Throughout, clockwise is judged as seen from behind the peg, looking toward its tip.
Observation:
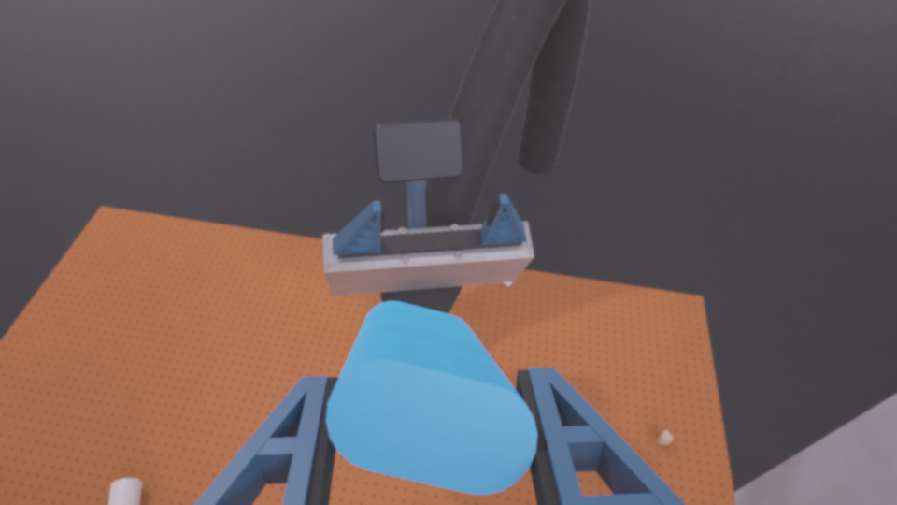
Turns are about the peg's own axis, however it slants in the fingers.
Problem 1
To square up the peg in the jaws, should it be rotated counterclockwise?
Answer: Yes
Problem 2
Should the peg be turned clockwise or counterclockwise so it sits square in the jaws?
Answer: Counterclockwise
